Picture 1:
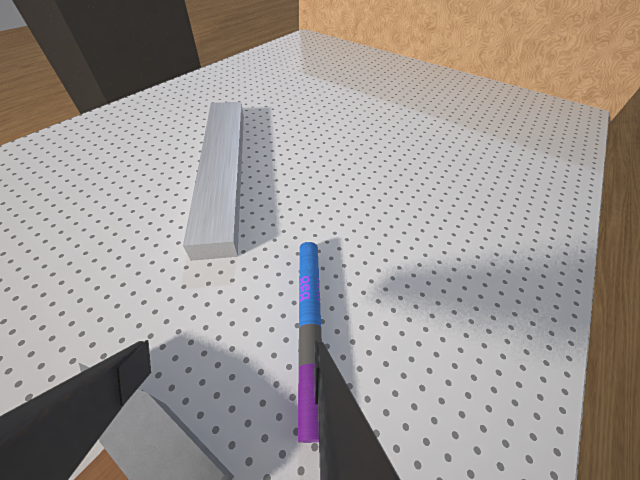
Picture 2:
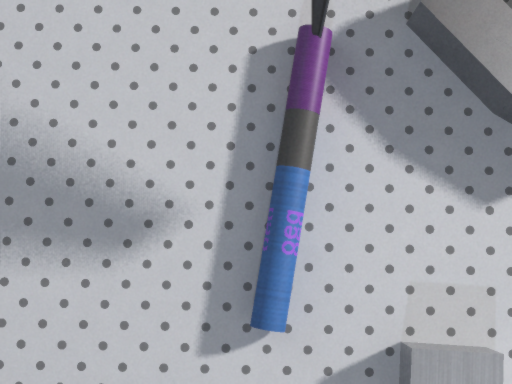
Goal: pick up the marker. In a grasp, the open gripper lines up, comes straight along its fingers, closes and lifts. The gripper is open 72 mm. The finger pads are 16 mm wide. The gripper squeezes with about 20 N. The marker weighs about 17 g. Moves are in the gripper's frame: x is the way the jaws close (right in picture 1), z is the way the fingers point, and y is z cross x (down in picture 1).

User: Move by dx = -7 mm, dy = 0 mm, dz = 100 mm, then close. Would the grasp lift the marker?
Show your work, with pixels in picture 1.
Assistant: Open fingertips: [209, 283] and [303, 284]
Their height above the table: 11 mm
Way in: a finger hits the marker at [306, 302].
Answer: No.
